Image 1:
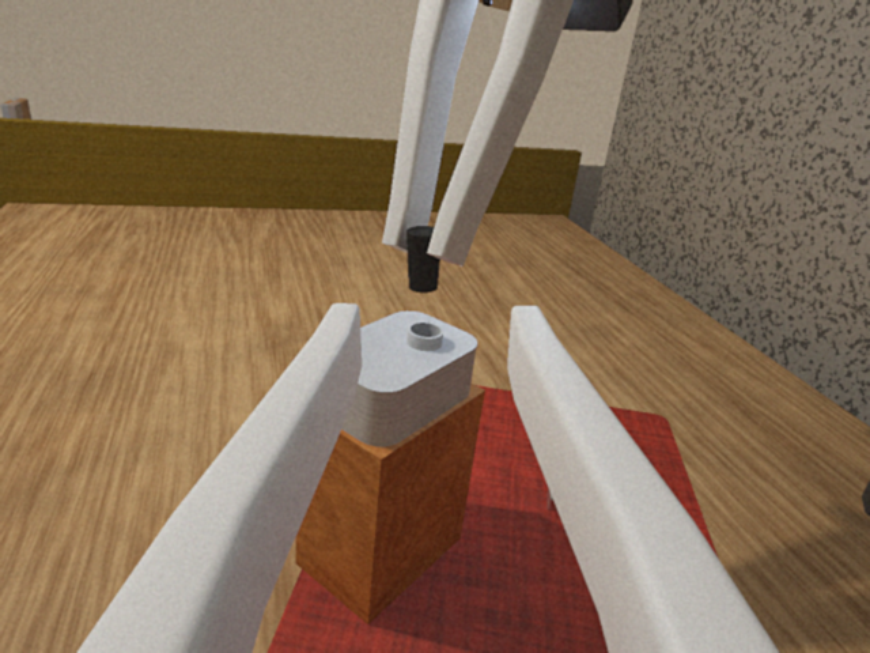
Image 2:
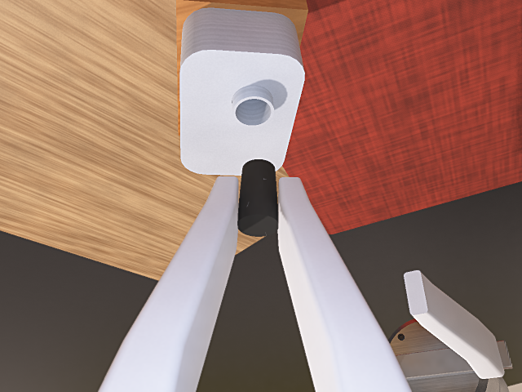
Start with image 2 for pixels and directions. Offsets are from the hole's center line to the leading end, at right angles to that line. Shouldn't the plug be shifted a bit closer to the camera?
Yes
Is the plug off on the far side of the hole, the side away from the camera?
Yes
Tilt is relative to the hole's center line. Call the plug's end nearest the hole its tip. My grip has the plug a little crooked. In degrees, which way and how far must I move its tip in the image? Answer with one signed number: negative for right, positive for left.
4°
